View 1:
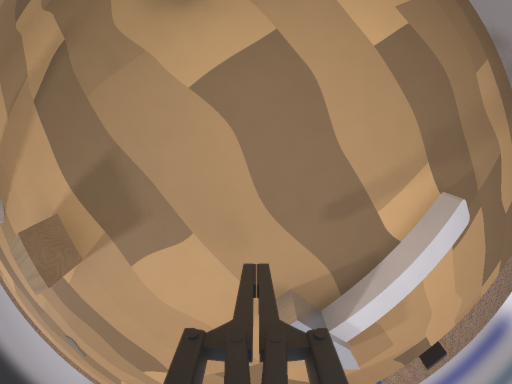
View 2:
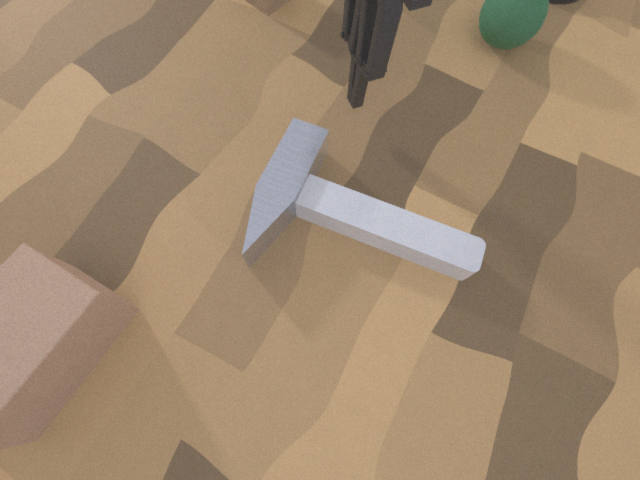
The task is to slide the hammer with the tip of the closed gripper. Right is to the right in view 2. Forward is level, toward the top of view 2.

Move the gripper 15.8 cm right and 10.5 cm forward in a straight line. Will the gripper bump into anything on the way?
Yes.
